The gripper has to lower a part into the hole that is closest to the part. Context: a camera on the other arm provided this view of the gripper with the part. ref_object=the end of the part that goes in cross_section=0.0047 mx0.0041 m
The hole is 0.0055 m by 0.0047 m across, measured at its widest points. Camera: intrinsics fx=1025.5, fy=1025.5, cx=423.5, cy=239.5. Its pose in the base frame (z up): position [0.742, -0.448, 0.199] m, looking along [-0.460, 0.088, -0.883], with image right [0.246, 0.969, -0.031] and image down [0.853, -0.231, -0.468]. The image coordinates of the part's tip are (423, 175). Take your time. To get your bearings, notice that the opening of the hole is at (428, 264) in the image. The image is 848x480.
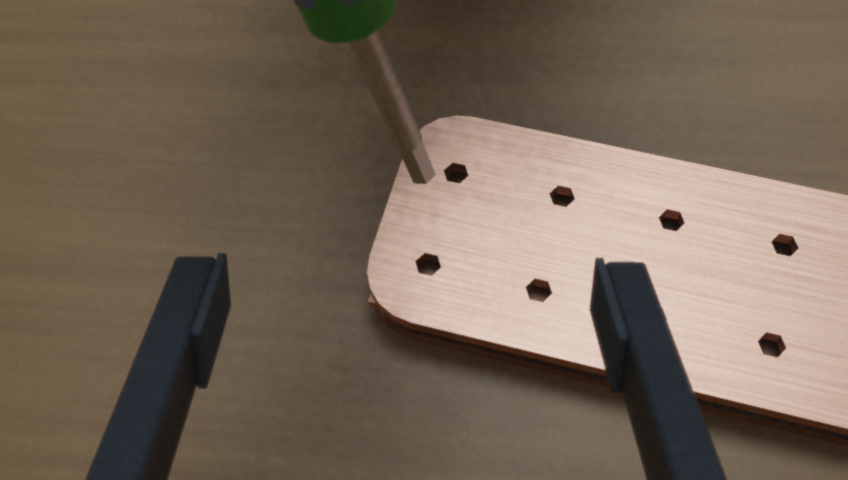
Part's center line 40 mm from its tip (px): (352, 11)
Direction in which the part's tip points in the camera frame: [0.24, 0.51, 0.82]
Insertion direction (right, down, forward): [0.03, 0.47, 0.88]
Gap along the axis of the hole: 34 mm
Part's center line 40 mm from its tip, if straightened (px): (413, 21)
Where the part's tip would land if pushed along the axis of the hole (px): (428, 263)
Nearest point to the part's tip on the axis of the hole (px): (422, 176)

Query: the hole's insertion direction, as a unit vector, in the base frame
[0.00, 0.00, -1.00]

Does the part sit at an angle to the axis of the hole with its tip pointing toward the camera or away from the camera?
Toward

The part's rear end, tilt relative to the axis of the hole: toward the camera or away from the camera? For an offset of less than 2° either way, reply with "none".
Away

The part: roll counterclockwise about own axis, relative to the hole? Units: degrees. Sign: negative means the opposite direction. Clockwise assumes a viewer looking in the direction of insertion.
3

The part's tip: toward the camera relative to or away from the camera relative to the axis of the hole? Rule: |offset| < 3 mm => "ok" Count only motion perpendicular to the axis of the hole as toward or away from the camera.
ok
